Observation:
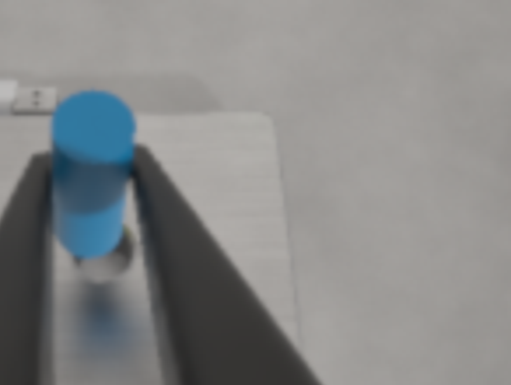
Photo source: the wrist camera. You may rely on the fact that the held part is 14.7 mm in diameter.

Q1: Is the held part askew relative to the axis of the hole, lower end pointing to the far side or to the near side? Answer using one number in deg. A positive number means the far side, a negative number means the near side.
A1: +1
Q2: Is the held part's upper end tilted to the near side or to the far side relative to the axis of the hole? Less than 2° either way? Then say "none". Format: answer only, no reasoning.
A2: none
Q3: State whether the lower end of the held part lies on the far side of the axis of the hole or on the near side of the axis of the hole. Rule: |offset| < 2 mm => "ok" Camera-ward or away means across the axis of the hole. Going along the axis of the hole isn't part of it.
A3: near side
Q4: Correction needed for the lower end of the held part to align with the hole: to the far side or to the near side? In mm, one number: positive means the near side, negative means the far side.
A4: -4.3
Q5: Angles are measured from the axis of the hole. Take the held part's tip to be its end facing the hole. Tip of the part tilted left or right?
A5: Left
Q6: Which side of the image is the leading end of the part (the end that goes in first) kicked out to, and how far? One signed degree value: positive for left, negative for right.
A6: 4°
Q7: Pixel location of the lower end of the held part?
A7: (88, 226)
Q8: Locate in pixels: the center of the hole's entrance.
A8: (103, 249)
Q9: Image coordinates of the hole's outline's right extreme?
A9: (133, 247)
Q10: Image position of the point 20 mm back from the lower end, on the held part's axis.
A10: (90, 185)
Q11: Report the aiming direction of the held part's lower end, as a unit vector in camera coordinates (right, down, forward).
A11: [-0.03, 0.50, 0.86]
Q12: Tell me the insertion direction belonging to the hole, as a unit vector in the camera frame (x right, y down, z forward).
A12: [0.04, 0.51, 0.86]
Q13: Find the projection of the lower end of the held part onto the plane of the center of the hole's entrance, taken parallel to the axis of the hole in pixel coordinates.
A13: (92, 267)
